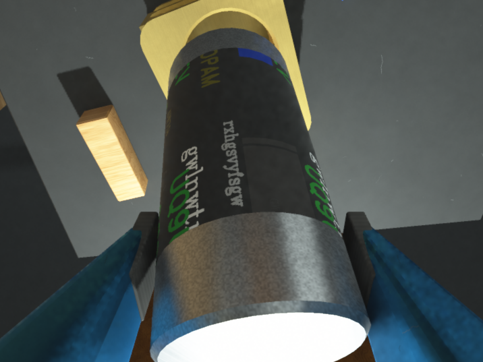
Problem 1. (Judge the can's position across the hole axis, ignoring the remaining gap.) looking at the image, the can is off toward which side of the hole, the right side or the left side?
the left side

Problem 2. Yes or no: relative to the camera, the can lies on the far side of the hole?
No

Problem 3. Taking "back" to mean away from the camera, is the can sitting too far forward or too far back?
too far forward

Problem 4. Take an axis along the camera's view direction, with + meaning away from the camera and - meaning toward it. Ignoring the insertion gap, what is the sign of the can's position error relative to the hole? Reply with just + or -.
-

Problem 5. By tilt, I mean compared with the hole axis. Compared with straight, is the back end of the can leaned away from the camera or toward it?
Away from the camera
